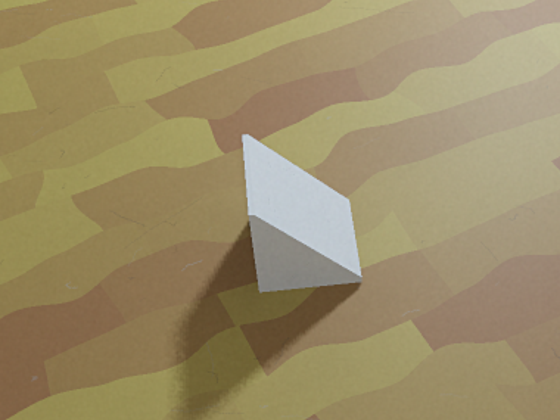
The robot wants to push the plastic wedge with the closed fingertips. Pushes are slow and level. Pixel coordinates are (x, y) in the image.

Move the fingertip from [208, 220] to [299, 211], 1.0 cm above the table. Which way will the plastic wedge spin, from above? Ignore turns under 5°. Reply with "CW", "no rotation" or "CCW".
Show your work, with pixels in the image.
In the image, it goes mostly right.
The center of mass is at [288, 222]. Projected to the push's height, it's at [289, 233].
The push's line passes above the center of mass.
Pushing right, above the center of mass, turns it clockwise.
Answer: CW
